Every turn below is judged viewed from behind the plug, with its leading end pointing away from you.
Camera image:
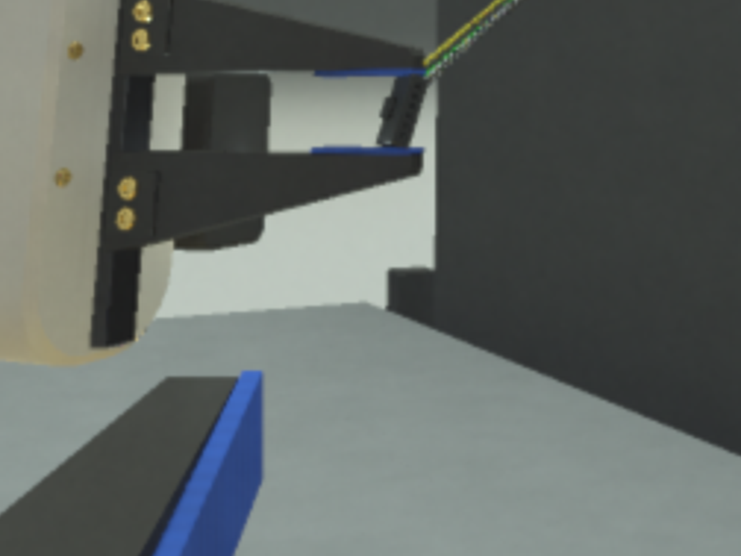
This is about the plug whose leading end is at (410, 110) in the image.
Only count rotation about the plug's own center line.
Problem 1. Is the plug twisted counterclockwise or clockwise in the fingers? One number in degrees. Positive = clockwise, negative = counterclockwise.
-16.5
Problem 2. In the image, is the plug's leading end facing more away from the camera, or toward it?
Toward
